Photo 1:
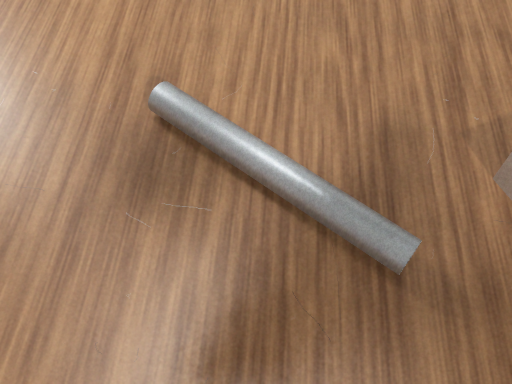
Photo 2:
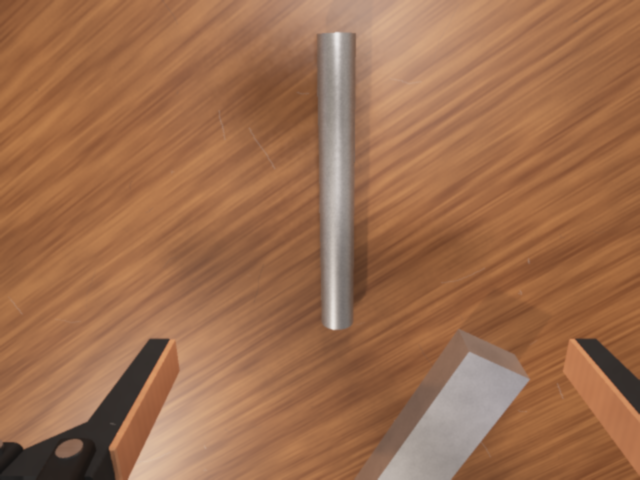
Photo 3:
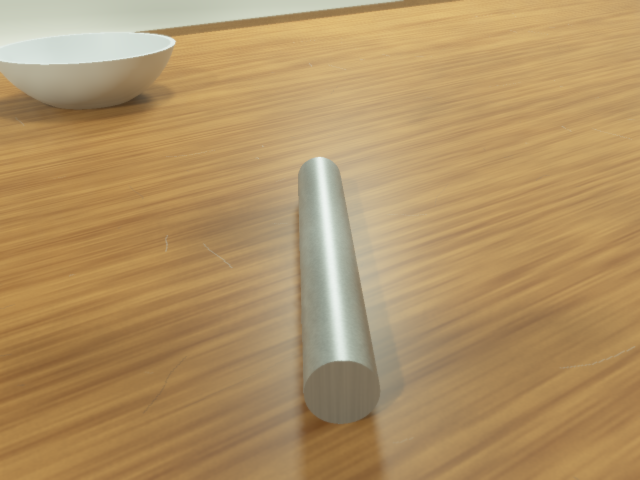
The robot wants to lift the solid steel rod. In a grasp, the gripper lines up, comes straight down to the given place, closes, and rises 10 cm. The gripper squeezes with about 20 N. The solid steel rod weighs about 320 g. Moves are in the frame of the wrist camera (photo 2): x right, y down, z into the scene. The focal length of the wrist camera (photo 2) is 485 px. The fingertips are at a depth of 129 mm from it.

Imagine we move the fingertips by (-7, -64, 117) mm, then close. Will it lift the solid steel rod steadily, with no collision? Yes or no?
No

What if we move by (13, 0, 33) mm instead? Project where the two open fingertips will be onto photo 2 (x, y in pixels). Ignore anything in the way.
(244, 331) and (553, 331)

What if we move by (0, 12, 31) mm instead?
(205, 368) and (517, 368)

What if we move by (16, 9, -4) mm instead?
(233, 392) and (633, 393)

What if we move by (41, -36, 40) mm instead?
(329, 226) and (626, 225)

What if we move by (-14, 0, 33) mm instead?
(164, 331) and (471, 331)

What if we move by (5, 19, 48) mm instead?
(230, 375) and (512, 375)

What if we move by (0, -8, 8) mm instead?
(186, 320) and (551, 319)
